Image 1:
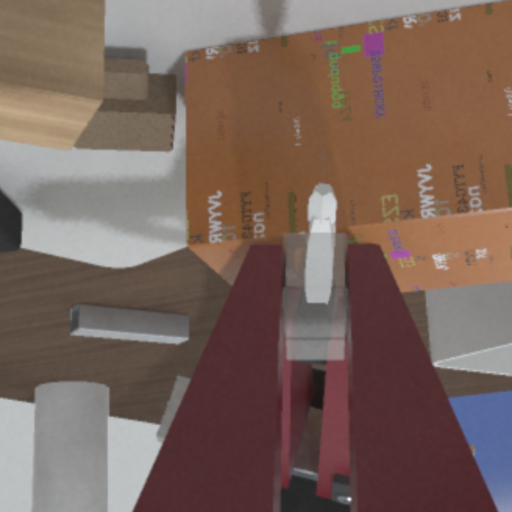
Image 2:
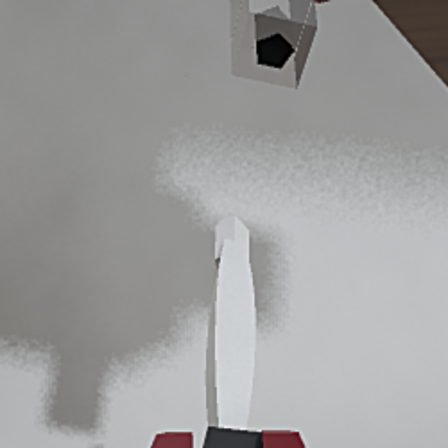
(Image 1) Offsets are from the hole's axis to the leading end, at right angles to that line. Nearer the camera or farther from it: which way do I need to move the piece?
Nearer the camera.

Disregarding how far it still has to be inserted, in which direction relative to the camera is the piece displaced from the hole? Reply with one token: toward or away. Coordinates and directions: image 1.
away

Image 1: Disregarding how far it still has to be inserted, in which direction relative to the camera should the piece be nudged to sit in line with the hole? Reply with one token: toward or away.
toward

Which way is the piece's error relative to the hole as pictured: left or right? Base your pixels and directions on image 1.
Right

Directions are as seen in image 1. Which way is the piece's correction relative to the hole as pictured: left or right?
Left
